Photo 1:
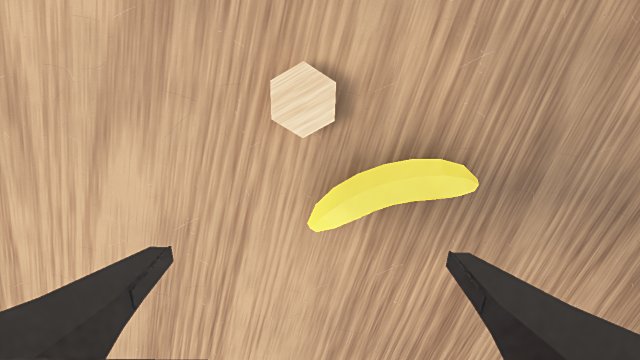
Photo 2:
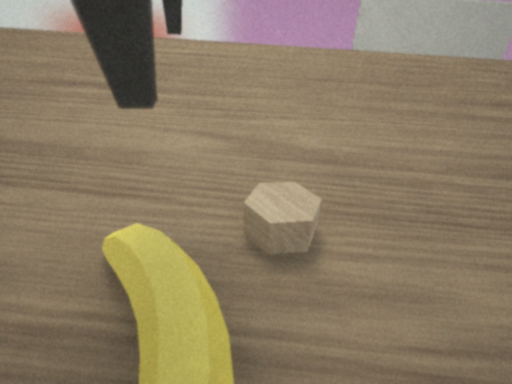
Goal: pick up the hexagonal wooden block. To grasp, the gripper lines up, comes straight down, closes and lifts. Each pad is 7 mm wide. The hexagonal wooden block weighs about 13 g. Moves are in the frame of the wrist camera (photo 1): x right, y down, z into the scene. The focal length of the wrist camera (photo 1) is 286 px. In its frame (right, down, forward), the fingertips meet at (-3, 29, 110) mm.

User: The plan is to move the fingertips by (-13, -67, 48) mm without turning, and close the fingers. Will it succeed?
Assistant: No

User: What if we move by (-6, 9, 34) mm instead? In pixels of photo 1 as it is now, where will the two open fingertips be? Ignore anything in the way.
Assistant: (195, 255) and (404, 258)
